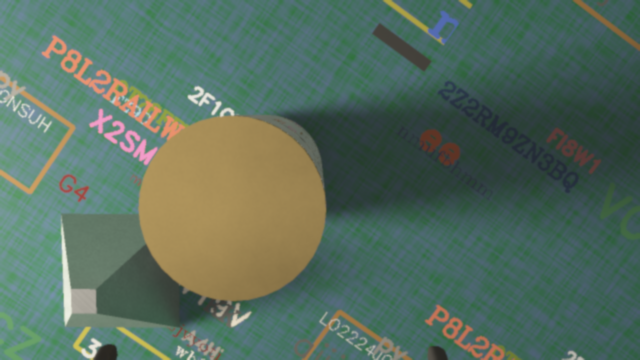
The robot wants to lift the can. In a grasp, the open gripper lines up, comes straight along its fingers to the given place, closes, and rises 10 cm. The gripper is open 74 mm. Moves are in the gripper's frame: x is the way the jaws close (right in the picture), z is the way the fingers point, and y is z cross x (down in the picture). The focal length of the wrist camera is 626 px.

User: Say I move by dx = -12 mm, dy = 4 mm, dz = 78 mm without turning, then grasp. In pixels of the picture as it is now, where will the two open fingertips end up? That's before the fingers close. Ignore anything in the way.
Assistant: [146, 208] and [357, 209]

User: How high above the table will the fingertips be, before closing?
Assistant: 91 mm

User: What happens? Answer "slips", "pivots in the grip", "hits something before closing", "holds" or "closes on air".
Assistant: holds

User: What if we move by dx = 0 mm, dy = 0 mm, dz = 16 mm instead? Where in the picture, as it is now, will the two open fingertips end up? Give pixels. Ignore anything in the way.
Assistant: [135, 308] and [418, 310]

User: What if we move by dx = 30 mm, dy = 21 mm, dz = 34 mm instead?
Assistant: [258, 327] and [502, 328]
